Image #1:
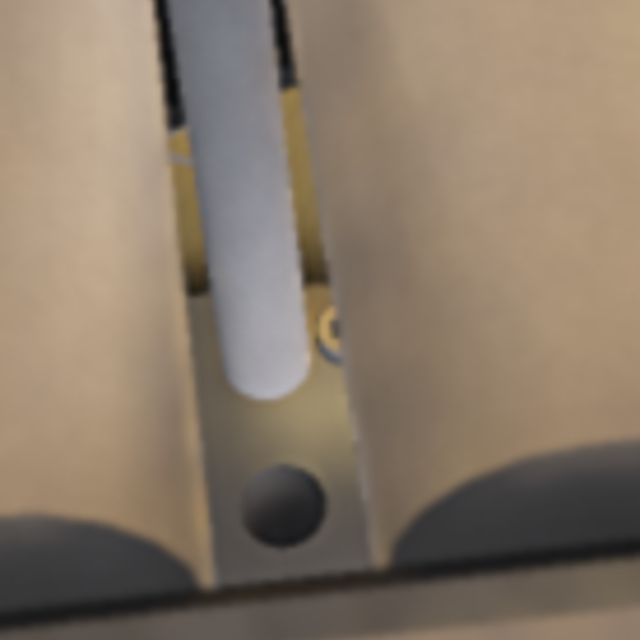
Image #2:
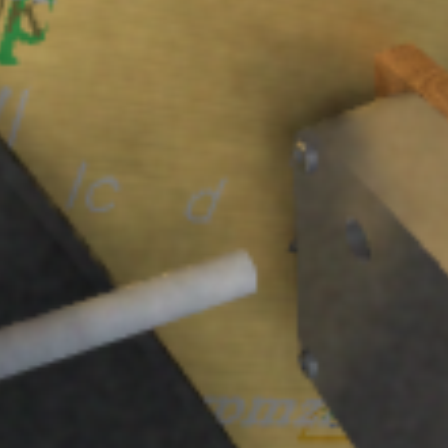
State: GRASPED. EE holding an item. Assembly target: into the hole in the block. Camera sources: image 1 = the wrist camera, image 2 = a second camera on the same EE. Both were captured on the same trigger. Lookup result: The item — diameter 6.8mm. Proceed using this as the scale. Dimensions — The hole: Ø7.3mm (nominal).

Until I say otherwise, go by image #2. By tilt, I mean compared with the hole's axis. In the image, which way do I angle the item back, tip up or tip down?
Tip up

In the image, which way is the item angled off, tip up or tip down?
Tip down

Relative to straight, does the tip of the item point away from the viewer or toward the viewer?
away

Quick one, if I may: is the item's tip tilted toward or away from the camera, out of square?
Away

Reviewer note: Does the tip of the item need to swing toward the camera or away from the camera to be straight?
The tip needs to swing 2° toward the camera.

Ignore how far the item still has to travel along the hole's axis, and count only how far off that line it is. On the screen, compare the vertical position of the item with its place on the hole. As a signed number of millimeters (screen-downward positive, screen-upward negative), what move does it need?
+2 mm

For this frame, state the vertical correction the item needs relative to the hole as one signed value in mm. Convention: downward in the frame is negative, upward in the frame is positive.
-2 mm
